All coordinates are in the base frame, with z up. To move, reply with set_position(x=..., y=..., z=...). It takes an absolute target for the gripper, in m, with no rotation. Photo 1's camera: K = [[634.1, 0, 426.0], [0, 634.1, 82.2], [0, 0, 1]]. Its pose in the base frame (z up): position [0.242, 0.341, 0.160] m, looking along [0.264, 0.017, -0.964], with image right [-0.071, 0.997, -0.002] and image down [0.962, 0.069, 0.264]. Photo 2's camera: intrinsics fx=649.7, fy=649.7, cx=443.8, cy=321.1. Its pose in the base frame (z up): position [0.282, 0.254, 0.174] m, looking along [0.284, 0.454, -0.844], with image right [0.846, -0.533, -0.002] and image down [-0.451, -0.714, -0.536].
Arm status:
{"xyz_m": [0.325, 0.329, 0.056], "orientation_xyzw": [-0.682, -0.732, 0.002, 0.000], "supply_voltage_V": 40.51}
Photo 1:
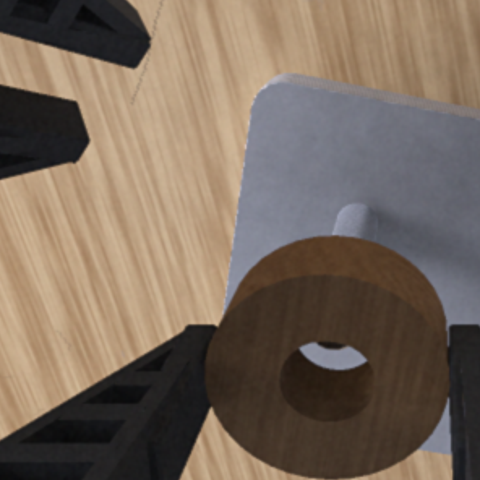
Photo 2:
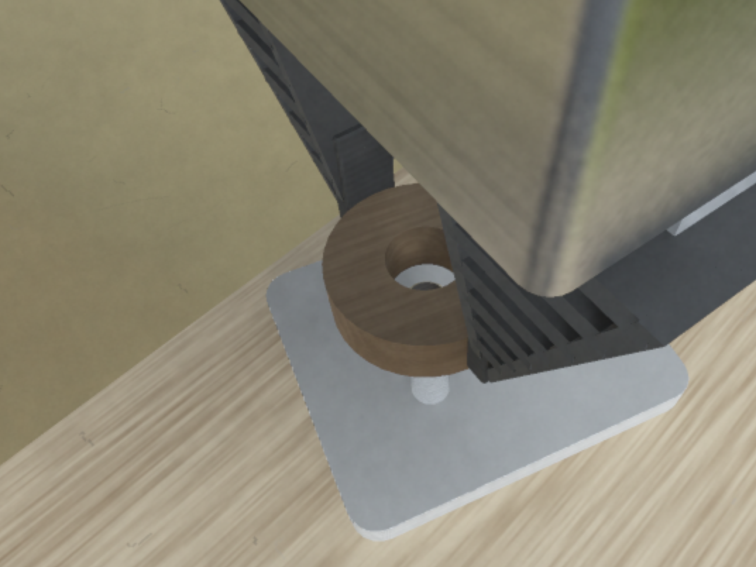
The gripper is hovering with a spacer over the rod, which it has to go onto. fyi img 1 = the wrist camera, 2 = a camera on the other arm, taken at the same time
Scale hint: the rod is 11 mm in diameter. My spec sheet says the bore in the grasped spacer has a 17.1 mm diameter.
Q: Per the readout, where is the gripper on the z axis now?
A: 0.056 m

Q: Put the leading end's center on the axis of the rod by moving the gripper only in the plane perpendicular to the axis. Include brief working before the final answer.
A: Now at [0.325, 0.329, 0.056]
Move by [-0.001, -0.001, 0.000]
x: 0.325 - 0.001 = 0.324
y: 0.329 - 0.001 = 0.328
z: 0.056 + 0.000 = 0.056
=> set_position(x=0.324, y=0.328, z=0.056)
